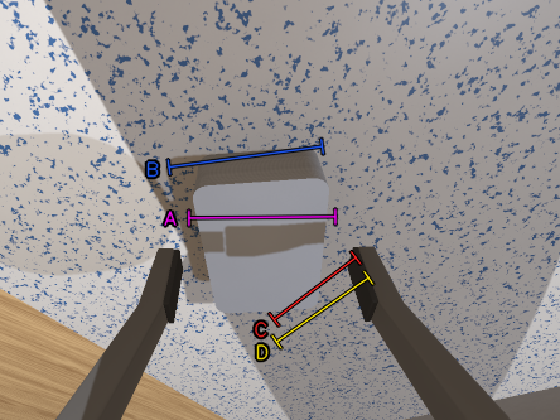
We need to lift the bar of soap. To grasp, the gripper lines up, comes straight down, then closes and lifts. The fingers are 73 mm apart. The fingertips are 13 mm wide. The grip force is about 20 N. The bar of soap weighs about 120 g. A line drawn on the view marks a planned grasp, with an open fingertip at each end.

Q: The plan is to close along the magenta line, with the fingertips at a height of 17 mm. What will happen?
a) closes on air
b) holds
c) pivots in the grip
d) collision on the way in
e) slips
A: b
